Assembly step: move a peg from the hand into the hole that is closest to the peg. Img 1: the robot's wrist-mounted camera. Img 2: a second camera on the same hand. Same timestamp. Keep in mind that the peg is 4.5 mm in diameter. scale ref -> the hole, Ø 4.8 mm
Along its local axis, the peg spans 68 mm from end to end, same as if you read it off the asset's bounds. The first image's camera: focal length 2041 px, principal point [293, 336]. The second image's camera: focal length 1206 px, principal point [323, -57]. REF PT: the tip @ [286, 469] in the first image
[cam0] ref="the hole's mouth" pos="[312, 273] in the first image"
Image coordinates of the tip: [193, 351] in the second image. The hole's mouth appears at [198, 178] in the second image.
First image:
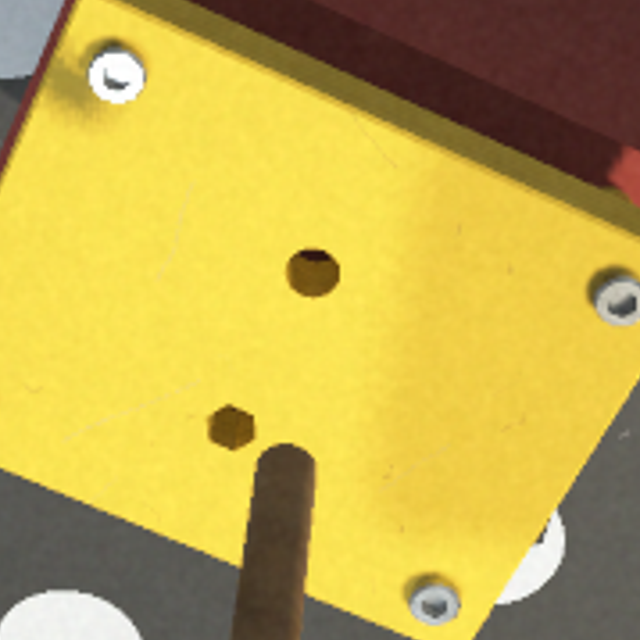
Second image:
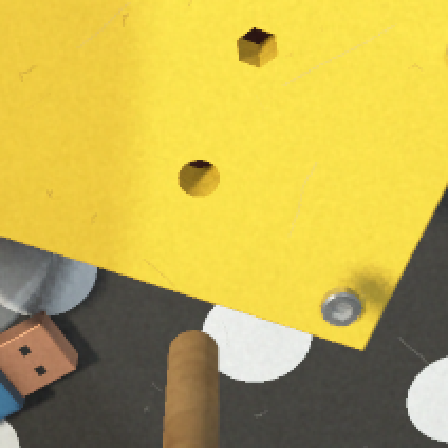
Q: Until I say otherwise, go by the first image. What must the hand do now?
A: It's lined up and straight, so slide it straight in.
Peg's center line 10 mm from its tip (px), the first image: [276, 548]
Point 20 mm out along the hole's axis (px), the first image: [297, 390]
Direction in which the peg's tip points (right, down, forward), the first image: [0.07, -0.48, 0.87]
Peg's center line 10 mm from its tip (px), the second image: [191, 427]
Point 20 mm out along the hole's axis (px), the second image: [195, 277]
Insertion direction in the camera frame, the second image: [-0.08, -0.31, 0.95]
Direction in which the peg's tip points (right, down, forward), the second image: [-0.08, -0.31, 0.95]
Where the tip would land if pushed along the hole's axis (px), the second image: [199, 179]
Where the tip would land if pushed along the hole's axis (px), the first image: [311, 272]
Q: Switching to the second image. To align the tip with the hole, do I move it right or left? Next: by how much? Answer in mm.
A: 0.1 mm left
